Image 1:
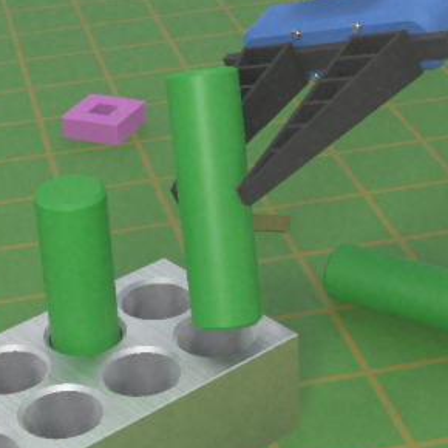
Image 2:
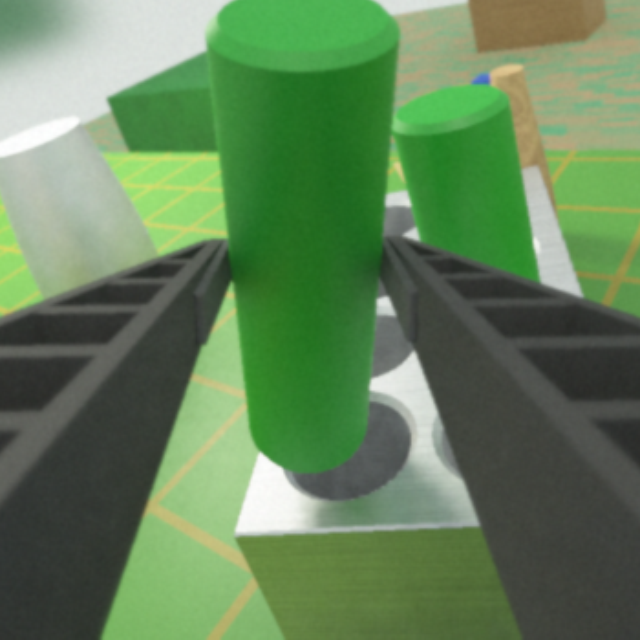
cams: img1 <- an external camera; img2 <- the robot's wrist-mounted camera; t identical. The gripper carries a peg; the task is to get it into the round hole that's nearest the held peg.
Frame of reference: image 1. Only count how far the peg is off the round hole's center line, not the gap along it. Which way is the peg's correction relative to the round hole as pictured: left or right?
Left
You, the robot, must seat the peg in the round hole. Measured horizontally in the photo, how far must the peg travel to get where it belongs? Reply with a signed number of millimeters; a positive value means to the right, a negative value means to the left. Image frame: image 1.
-6 mm
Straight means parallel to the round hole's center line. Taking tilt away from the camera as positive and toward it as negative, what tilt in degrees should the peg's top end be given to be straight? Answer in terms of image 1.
-21°
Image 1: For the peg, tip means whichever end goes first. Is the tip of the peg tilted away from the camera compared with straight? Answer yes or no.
no
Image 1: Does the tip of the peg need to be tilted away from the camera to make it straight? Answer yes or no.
yes
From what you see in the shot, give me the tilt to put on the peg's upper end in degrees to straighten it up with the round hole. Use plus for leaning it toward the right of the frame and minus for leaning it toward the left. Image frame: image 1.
3°
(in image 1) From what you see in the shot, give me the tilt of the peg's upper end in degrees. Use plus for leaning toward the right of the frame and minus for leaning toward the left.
-3°
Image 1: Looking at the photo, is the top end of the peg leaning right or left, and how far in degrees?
Left, 3°
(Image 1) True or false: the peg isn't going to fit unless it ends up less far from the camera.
False
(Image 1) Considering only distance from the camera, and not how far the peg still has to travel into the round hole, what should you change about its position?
Move it farther from the camera
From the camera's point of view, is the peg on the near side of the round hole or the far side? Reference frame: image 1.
The near side.
